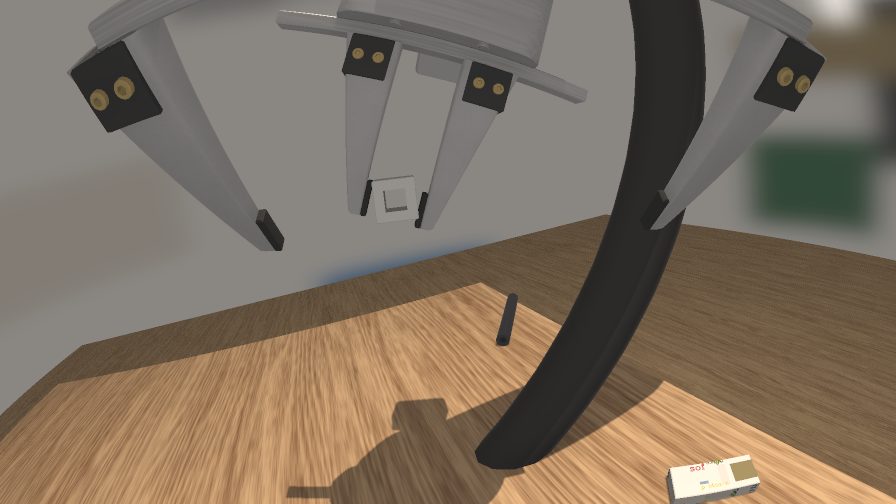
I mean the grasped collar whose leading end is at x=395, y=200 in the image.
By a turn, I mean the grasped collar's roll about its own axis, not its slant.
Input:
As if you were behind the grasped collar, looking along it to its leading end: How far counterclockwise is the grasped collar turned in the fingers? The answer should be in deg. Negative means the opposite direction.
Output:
-20
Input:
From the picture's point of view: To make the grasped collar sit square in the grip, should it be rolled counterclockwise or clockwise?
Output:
Clockwise
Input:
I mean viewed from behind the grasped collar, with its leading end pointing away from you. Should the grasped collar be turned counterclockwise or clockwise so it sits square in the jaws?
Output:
Counterclockwise
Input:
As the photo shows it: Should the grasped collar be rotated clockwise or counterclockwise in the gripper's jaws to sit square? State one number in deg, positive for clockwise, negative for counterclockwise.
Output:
+20
